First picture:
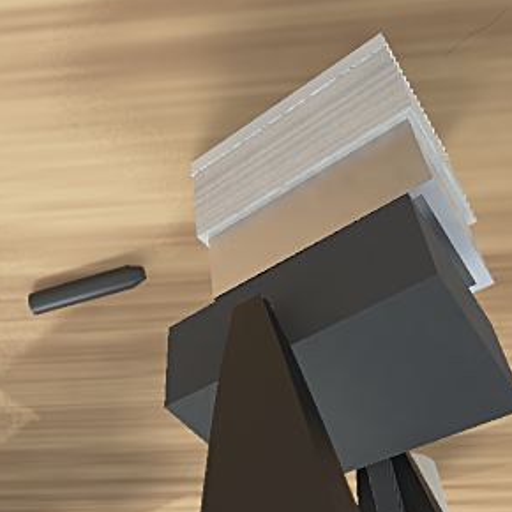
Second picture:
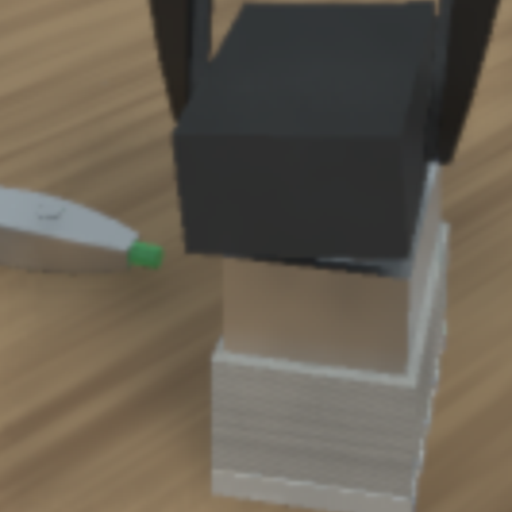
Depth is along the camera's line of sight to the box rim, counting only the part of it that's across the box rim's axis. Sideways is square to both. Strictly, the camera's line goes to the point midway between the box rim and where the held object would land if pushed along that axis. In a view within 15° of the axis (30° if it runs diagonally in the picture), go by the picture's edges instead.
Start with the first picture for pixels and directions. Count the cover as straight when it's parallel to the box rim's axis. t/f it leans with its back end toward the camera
true
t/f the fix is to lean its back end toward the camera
false
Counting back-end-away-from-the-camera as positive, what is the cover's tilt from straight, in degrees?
-5 degrees
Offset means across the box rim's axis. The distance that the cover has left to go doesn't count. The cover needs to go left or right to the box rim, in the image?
Right
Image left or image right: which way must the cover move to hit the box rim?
Image right
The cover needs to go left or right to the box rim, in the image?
Right
